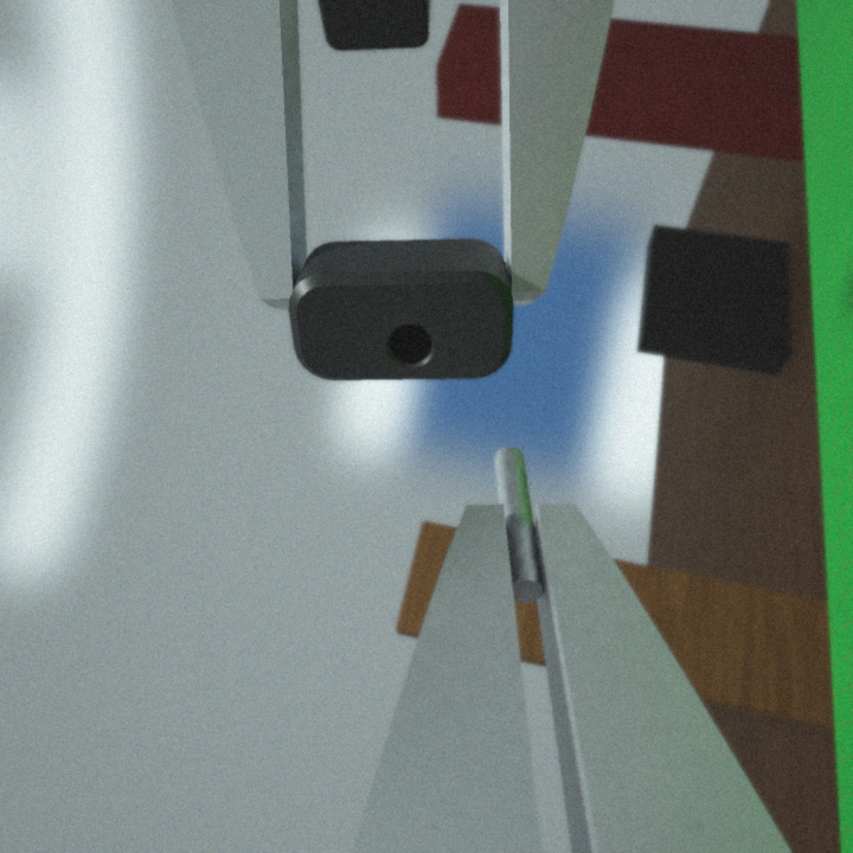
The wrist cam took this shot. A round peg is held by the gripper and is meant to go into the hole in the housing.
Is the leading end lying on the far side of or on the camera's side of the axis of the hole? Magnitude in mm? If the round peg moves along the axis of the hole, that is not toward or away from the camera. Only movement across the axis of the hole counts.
far side, 27 mm
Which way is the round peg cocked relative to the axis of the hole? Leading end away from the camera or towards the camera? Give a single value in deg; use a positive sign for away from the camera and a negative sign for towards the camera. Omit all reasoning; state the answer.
-2
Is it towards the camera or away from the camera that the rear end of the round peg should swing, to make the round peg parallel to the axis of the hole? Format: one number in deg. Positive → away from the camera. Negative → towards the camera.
-2
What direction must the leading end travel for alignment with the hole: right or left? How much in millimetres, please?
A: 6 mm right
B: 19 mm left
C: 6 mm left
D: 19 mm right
B
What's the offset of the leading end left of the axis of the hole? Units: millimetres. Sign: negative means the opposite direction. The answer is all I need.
-19
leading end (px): [509, 457]
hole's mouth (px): [410, 346]
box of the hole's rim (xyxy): [389, 326, 431, 365]
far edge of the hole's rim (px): [412, 365]
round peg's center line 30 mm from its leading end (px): [522, 560]
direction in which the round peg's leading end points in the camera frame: [0.02, -0.57, 0.82]
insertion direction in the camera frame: [0.02, -0.55, 0.84]
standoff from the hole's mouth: 1 mm
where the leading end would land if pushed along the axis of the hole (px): [508, 455]
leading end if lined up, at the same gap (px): [410, 348]
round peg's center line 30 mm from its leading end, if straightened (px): [522, 556]
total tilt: 2°
